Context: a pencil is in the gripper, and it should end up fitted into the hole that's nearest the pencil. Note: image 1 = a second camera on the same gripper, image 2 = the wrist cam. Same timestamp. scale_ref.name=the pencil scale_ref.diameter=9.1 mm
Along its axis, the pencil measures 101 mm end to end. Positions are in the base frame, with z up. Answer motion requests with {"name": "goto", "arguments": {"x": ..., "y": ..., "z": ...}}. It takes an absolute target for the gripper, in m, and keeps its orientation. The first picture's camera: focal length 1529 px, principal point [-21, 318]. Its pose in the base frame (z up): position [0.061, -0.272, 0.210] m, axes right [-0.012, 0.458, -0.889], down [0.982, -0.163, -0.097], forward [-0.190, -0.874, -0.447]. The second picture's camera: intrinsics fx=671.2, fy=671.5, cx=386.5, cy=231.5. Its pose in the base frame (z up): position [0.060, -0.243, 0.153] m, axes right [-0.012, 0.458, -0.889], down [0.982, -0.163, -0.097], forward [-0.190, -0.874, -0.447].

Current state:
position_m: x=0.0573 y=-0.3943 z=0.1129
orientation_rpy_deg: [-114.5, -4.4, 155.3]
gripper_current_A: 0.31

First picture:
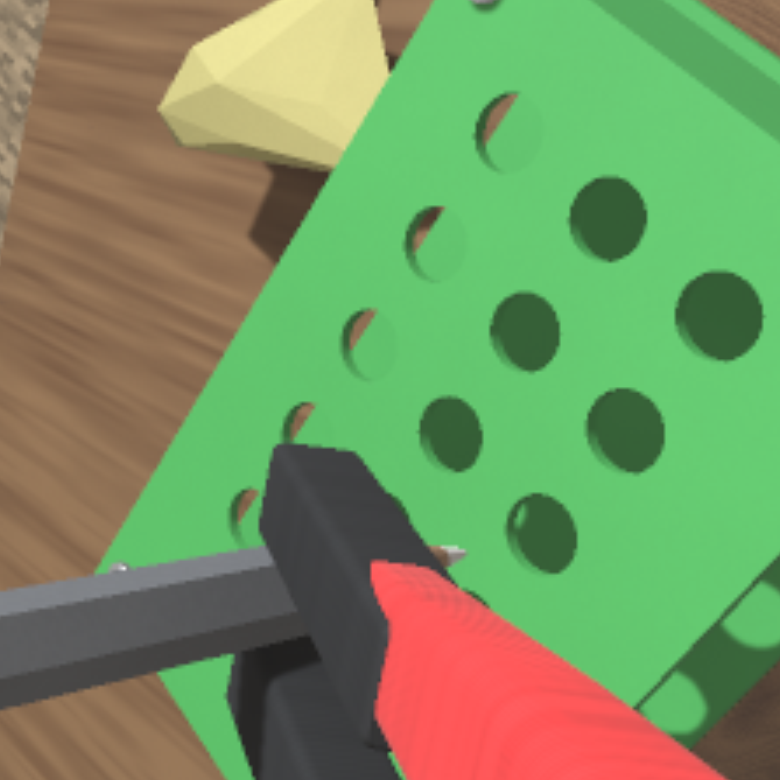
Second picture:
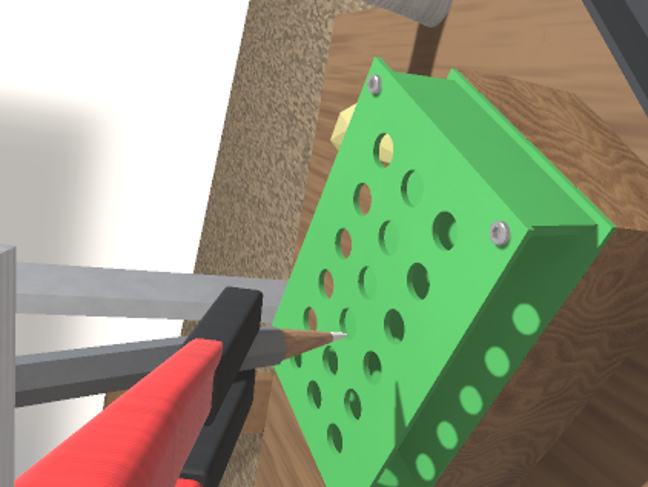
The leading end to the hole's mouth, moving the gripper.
{"name": "goto", "arguments": {"x": 0.0546, "y": -0.3972, "z": 0.0977}}
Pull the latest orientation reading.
[-114.5, -4.4, 155.3]
